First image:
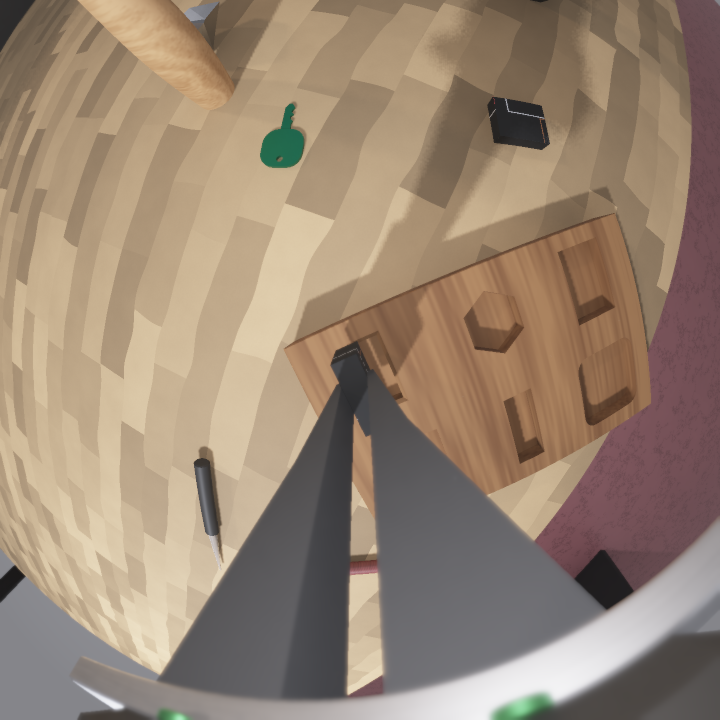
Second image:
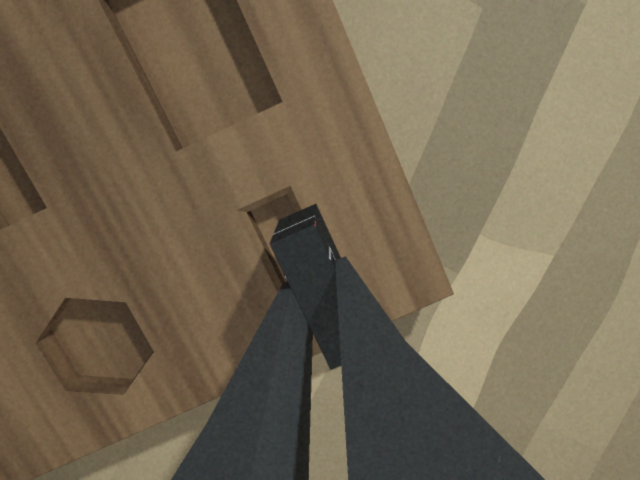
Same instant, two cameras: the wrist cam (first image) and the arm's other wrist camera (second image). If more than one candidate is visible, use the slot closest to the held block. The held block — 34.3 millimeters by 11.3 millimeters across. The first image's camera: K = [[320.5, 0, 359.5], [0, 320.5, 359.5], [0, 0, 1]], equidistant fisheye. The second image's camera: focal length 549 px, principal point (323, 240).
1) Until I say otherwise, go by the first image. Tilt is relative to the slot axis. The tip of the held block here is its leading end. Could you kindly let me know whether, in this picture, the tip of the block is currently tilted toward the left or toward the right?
The tip is tilted toward the left.

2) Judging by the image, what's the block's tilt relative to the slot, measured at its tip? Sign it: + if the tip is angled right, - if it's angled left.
-3°

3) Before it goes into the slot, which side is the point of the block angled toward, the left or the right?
It's angled toward the left.

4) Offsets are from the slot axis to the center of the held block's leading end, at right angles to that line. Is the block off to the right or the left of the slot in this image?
The left

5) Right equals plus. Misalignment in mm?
-8.7 mm
